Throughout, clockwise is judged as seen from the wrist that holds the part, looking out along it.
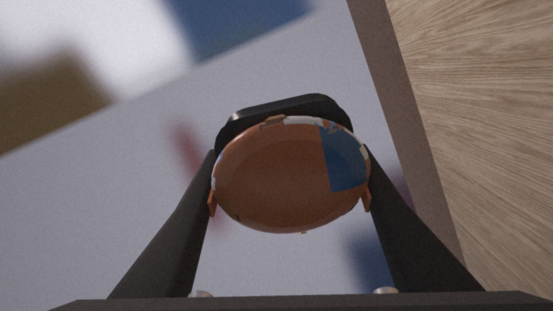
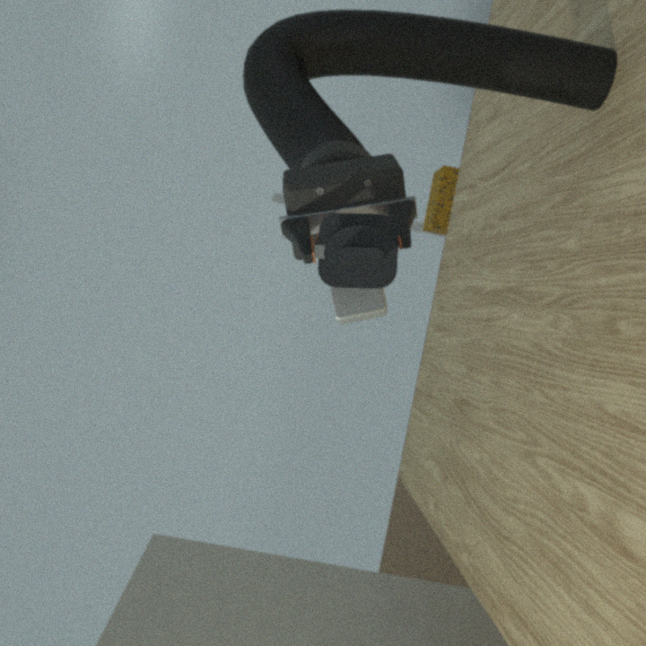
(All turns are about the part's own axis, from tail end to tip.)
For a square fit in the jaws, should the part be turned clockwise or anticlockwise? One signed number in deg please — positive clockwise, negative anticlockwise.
10.3

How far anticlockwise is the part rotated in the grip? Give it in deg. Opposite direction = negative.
10.3
